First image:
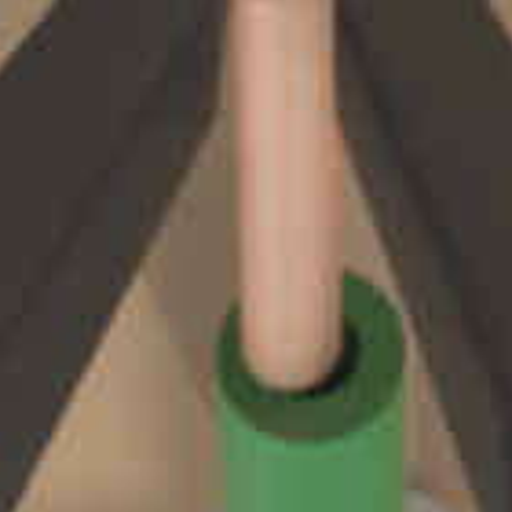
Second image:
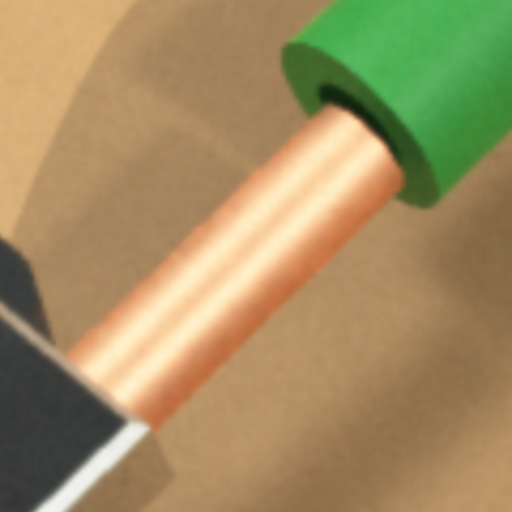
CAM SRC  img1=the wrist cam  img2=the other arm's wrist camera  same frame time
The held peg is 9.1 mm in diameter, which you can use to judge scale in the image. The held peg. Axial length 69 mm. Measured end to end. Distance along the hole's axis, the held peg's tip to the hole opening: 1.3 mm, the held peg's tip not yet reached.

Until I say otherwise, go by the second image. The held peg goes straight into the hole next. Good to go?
Not yet. Swing the held peg's back end 2.9° toward the viewer, pivoting on its tip. Move the held peg 1.4 mm toward the top of the picture and 1.2 mm away from the viewer. Then push it straight in.
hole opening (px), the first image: (311, 349)
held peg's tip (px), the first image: (291, 343)
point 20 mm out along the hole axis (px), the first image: (307, 195)
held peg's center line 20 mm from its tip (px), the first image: (289, 179)
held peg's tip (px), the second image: (364, 147)
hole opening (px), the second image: (359, 127)
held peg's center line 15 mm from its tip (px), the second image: (236, 271)
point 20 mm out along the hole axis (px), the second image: (189, 288)
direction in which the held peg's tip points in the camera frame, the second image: [0.65, -0.71, 0.25]
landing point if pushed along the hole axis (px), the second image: (374, 136)
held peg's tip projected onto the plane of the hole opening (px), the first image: (291, 353)

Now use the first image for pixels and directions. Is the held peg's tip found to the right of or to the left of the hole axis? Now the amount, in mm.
1.8 mm left

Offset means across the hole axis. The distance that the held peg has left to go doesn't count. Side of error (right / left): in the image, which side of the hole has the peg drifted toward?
Left
